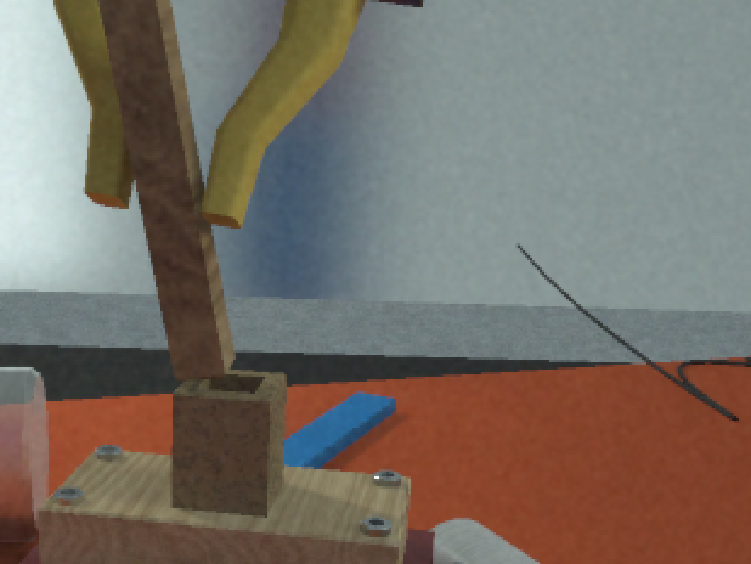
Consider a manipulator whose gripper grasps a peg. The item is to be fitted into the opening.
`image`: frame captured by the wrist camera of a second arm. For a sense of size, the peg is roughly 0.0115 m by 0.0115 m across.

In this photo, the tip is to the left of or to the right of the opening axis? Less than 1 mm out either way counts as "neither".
left

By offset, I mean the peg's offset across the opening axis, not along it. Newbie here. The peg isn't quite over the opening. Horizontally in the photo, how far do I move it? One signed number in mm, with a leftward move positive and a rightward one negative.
-5.6 mm

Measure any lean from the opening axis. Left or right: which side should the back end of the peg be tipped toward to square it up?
Right

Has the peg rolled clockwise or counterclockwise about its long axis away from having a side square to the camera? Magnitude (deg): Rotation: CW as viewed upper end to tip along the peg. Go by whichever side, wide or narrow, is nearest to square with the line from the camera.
clockwise, 15°

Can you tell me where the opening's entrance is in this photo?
(231, 382)

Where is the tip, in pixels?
(206, 371)

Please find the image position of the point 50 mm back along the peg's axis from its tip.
(162, 144)

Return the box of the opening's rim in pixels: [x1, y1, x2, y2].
[196, 372, 265, 393]

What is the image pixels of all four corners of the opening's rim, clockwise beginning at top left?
(209, 372), (265, 377), (254, 393), (196, 388)

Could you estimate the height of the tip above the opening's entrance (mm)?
2.8 mm

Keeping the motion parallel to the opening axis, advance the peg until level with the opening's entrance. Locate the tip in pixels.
(206, 383)
